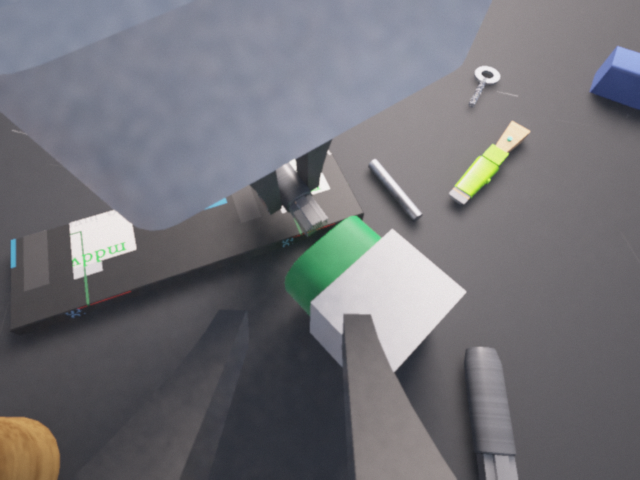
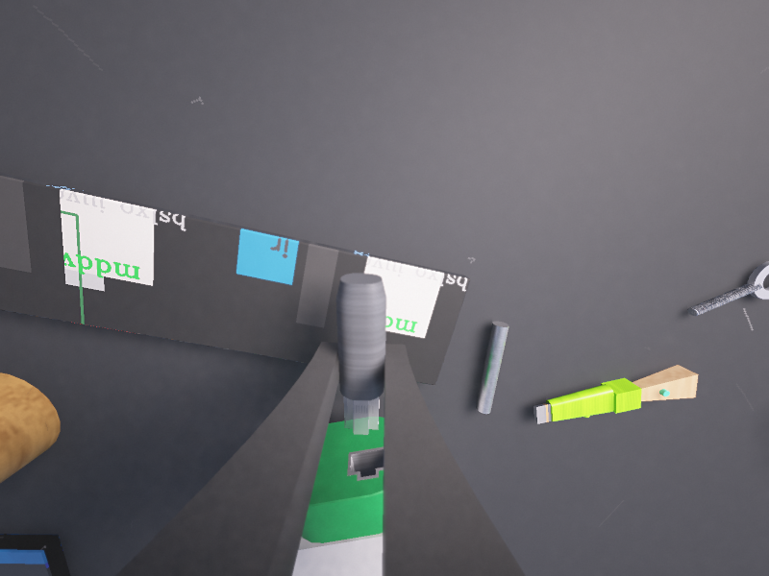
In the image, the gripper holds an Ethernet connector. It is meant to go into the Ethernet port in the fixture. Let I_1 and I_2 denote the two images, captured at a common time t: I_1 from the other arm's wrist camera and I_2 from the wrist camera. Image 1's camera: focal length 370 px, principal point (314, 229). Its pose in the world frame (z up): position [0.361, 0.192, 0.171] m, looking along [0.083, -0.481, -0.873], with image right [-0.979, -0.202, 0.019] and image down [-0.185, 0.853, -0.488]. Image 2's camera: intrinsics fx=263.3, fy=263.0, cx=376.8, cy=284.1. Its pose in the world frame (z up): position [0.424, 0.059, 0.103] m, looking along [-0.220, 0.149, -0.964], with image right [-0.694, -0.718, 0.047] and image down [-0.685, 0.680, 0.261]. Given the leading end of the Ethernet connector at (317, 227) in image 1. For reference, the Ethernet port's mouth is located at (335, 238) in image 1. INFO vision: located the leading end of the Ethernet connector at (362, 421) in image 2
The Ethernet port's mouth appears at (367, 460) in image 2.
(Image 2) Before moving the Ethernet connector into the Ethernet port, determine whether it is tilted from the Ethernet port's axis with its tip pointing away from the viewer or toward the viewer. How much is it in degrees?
6 deg away

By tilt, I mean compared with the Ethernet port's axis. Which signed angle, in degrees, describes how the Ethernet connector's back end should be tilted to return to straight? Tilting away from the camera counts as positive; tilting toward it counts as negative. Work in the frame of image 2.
+6°

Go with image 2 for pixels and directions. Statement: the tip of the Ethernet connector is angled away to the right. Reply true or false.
false

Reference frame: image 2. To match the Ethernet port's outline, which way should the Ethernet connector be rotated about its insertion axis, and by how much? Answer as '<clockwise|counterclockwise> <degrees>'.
counterclockwise 5

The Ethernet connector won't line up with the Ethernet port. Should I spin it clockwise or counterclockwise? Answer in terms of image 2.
Spin it 5° counterclockwise.

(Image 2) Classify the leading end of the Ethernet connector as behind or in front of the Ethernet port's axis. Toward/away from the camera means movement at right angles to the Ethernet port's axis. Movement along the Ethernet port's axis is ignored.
Behind

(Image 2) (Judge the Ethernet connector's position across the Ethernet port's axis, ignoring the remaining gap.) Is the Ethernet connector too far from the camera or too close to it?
Too far from the camera, by 5.6 mm.

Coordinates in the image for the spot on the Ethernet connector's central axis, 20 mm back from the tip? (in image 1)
(294, 195)

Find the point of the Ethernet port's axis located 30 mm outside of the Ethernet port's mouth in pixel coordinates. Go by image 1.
(289, 195)

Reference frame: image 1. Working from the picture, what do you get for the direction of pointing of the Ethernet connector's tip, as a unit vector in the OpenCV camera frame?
[0.55, 0.77, -0.32]

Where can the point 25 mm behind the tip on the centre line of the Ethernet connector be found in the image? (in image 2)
(362, 362)

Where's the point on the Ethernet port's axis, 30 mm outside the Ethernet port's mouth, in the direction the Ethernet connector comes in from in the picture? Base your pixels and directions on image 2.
(352, 387)

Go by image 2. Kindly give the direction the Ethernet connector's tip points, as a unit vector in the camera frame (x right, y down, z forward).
[-0.02, 0.94, 0.34]

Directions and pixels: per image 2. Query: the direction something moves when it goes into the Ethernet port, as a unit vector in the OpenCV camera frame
[0.15, 0.95, 0.27]

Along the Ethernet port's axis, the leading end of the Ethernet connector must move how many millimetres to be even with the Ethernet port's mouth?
11.3 mm

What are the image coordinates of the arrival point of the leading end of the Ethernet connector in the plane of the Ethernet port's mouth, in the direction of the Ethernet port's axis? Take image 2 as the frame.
(367, 446)

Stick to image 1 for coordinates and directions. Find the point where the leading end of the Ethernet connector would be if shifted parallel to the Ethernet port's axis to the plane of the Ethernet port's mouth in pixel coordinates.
(335, 244)
